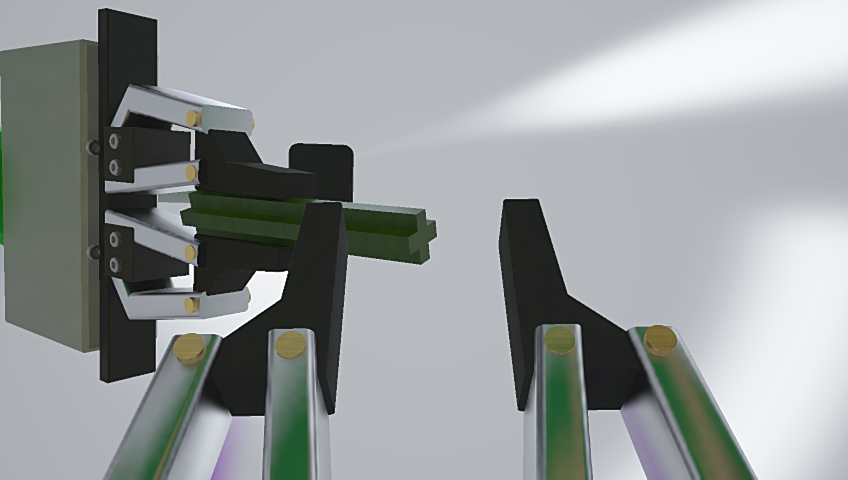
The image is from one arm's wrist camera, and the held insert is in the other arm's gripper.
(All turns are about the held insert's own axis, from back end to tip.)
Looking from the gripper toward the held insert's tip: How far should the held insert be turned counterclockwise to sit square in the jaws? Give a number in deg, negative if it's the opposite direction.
16
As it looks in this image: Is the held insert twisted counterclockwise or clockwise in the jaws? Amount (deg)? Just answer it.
counterclockwise, 16°
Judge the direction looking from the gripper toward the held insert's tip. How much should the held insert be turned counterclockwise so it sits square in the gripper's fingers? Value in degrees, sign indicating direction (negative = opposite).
16
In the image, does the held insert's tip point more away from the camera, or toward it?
toward
